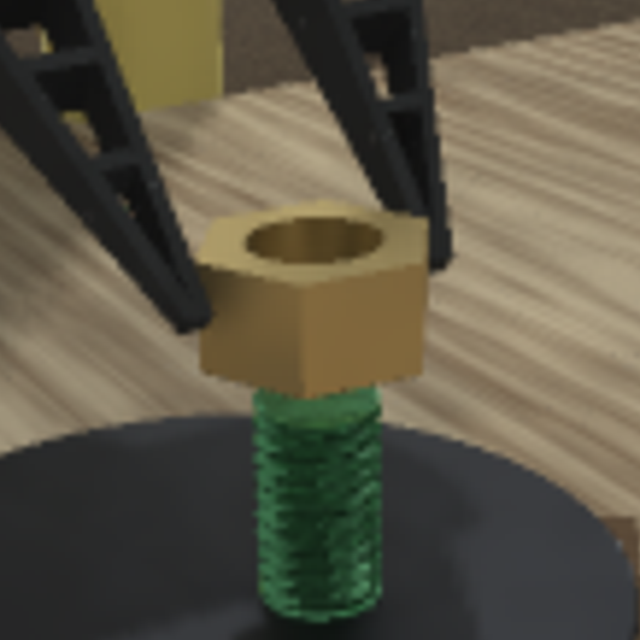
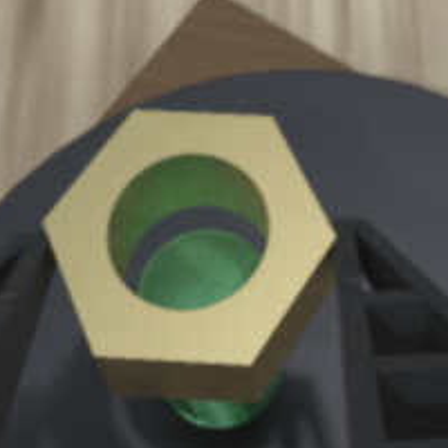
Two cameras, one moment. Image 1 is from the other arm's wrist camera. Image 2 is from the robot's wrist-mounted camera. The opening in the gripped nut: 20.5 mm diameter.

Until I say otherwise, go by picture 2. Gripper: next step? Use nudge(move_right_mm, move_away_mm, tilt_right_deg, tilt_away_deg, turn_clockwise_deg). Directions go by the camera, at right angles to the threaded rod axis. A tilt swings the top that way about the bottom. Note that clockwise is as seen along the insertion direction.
nudge(0.1, -0.1, 0, 0, 0)
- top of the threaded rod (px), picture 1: (316, 393)
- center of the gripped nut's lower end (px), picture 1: (316, 350)
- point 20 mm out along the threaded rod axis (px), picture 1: (313, 265)
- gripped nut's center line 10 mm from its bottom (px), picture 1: (314, 286)
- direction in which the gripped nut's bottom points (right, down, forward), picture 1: [0.04, 0.85, 0.52]
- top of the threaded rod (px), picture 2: (204, 294)
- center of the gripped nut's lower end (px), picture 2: (200, 276)
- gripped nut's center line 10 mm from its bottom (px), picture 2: (193, 249)
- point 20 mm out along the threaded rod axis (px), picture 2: (192, 241)
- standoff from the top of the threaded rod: 6.8 mm
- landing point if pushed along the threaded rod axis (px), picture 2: (204, 293)
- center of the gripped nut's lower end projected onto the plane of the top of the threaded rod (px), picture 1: (317, 393)

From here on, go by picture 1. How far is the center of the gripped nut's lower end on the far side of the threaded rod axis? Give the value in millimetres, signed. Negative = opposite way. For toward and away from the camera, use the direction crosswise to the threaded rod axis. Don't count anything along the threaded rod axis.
0.0
